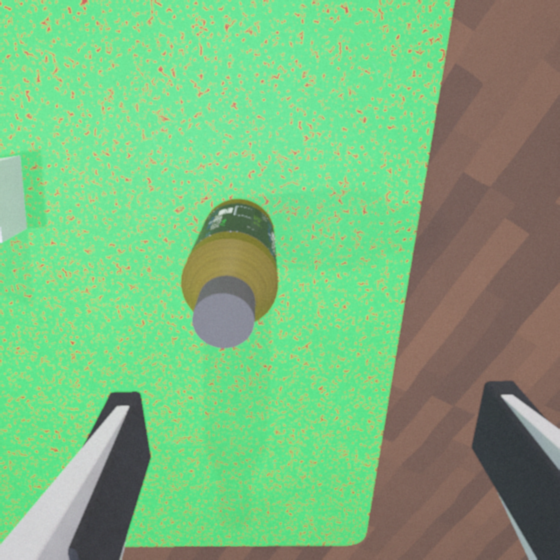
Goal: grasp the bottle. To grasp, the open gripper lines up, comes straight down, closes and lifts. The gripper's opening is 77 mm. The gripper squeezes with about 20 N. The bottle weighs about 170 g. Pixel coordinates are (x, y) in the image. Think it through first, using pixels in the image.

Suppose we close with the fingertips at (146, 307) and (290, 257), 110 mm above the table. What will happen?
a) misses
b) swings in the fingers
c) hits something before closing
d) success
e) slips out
Way in: clear.
The fingers overlap it by 26 mm from their tips.
Width at the pads: 31 mm
Once gripped, the pads press on it about 35° from head-on.
Weight: about 170 g
Center of mass: (234, 260), 8 mm horizontally from the middle of where it's gripped
The pads can hold that.
Answer: d
